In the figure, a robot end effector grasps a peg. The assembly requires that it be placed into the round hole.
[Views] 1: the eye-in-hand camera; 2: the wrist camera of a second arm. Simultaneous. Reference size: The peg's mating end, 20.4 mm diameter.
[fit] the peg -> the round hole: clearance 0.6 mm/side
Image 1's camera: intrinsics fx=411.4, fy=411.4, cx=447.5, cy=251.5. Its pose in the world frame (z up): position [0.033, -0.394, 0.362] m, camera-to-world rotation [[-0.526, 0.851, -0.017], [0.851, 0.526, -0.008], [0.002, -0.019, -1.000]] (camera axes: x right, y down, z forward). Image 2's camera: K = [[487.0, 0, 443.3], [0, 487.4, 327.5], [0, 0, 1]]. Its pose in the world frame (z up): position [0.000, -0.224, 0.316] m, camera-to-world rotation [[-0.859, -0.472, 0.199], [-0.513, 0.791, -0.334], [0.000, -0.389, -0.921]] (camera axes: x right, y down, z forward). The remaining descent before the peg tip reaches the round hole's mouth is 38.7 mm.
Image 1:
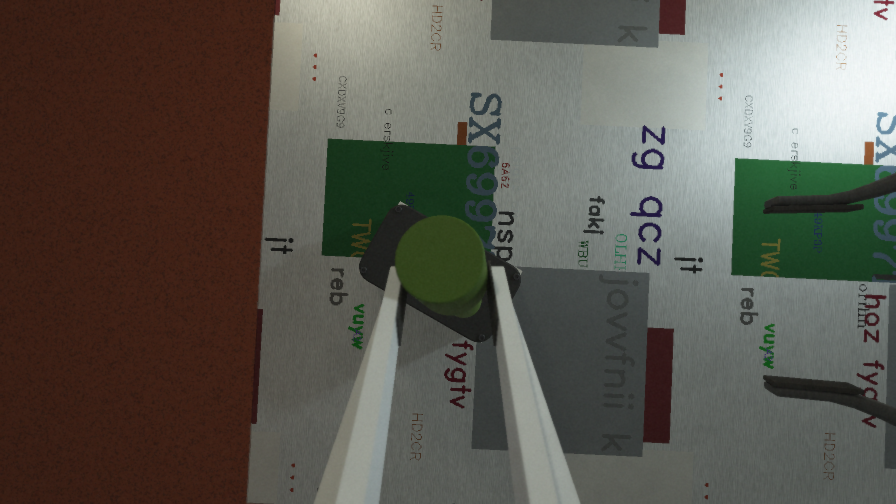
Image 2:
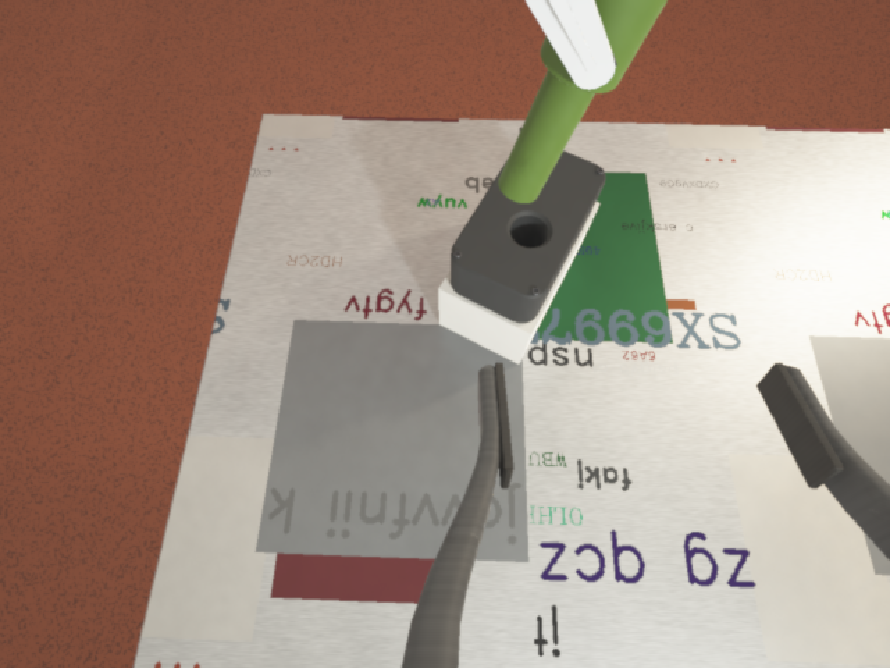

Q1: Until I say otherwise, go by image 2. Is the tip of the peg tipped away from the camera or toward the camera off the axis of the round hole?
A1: toward
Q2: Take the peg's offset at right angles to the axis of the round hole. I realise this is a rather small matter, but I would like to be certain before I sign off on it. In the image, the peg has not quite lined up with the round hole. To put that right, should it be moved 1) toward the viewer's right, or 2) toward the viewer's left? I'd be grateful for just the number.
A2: 1
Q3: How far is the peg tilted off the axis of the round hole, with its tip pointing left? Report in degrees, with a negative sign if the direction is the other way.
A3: 11
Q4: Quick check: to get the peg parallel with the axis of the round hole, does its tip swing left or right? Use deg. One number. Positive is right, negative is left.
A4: 11
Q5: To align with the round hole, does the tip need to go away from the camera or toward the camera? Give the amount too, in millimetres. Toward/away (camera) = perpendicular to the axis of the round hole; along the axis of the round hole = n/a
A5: 6 mm away
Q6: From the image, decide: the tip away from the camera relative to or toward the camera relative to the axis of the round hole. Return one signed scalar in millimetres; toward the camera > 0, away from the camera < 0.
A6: 6
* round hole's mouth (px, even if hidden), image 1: (457,276)
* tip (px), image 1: (463,299)
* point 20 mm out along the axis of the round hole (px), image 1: (458,277)
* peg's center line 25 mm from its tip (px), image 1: (459,292)
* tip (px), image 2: (518,187)
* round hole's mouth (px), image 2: (529,229)
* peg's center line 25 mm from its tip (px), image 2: (539,145)
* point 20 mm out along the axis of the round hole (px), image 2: (536,207)
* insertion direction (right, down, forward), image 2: [0.00, 0.39, 0.92]
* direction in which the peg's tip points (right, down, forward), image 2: [-0.24, 0.49, 0.84]
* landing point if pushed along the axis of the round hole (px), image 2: (508,233)
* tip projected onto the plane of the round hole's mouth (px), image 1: (461,294)
